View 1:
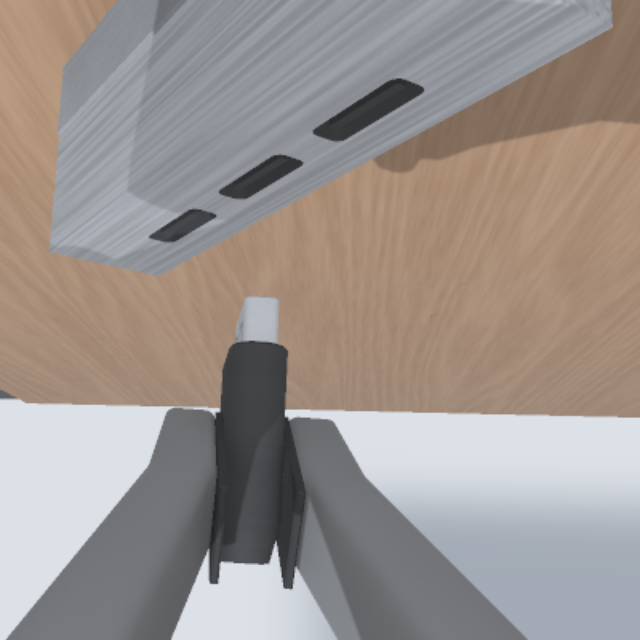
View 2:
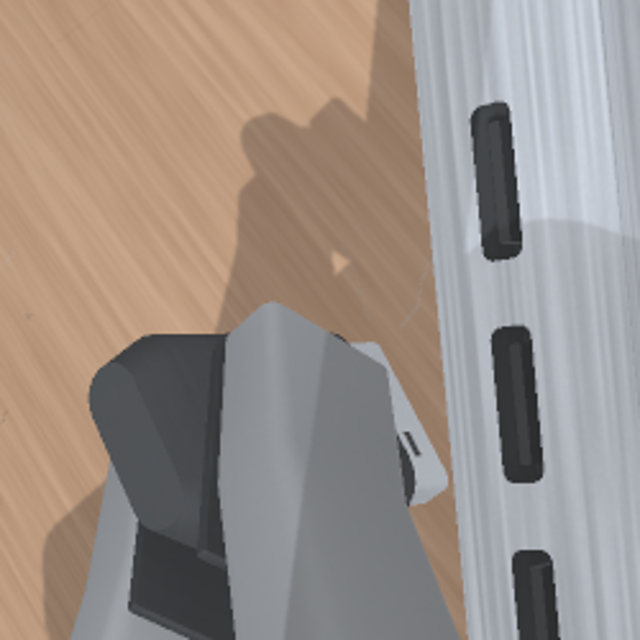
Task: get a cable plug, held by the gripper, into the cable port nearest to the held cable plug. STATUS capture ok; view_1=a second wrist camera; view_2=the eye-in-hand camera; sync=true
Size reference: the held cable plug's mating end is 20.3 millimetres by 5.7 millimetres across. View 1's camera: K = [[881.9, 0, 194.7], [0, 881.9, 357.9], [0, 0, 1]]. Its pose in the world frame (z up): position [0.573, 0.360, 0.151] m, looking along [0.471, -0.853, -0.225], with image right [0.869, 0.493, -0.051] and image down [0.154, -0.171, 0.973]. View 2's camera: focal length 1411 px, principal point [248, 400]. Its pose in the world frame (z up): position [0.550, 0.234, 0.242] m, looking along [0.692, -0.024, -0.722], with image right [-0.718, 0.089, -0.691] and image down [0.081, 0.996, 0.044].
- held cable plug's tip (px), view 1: [256, 313]
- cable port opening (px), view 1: [259, 178]
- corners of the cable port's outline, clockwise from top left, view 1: [214, 193], [277, 152], [307, 162], [243, 201]
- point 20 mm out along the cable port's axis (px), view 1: [255, 282]
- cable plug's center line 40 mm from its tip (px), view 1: [243, 544]
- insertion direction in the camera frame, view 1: [0.05, -0.97, 0.22]
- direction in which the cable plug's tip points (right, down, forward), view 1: [0.07, -0.97, 0.23]
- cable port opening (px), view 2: [517, 404]
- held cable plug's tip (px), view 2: [398, 421]
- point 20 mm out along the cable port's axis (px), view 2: [427, 412]
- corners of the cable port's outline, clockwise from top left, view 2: [489, 328], [530, 323], [545, 482], [504, 484]
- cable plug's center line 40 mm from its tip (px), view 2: [156, 443]
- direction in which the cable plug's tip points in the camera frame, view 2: [0.68, -0.04, 0.74]
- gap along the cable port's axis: 26.0 mm
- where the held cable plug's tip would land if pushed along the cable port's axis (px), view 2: [518, 411]
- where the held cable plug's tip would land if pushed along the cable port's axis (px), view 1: [261, 176]
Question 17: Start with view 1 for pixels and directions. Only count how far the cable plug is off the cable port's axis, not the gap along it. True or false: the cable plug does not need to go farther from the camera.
False
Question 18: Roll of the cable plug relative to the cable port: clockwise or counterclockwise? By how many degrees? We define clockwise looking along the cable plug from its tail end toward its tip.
counterclockwise, 27°
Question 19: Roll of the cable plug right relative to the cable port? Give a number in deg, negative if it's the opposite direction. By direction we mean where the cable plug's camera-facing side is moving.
-27
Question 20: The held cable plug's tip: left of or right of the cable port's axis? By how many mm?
right, 0.4 mm
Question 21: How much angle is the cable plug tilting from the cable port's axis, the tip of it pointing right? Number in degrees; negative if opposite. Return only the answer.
1
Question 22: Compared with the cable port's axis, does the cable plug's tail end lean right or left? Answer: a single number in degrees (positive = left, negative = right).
1
